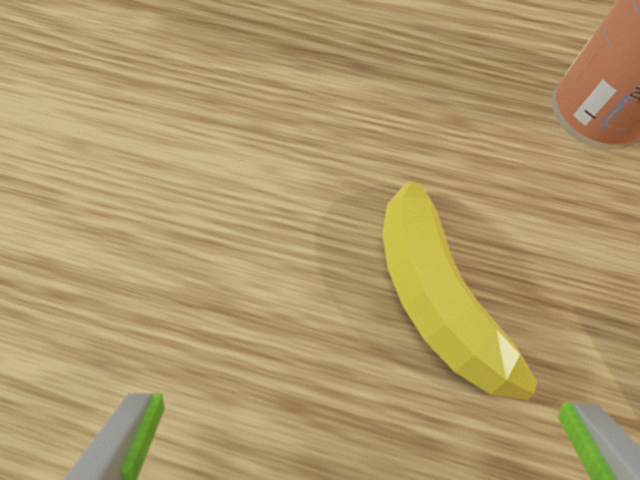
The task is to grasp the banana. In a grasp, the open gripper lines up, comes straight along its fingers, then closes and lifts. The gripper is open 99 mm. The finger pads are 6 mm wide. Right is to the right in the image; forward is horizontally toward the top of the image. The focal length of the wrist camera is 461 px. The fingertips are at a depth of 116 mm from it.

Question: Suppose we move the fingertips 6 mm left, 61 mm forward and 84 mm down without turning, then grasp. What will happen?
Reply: A finger hits the banana on the way in.

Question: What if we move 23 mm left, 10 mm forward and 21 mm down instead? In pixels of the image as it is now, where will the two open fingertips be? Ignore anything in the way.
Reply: (113, 369) and (442, 377)
